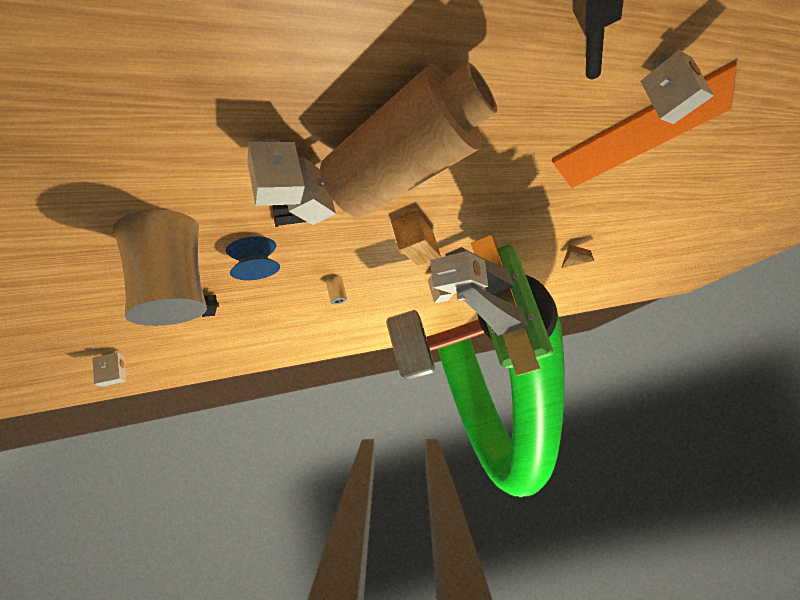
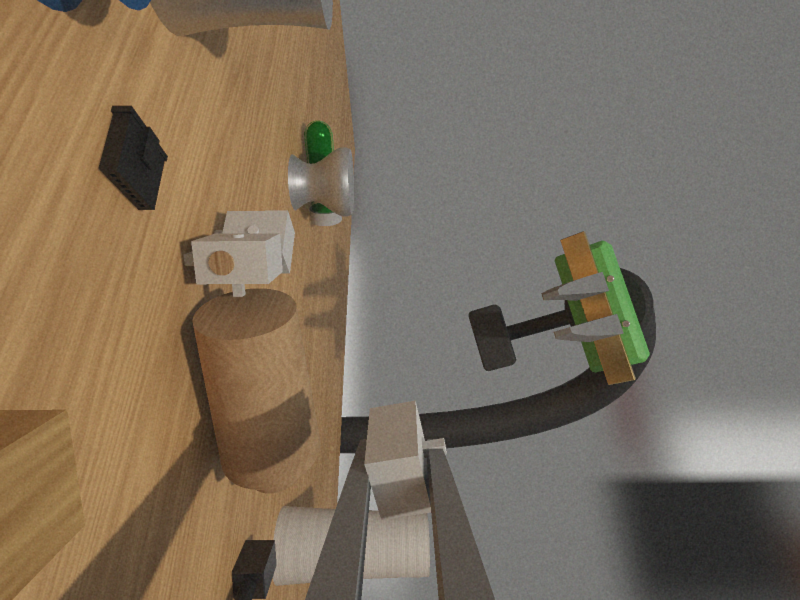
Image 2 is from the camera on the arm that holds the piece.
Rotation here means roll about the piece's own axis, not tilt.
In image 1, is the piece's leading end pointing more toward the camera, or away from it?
toward
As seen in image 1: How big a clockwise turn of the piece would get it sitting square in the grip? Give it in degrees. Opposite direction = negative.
-12
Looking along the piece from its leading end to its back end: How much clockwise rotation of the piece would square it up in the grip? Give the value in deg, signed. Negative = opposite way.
-12
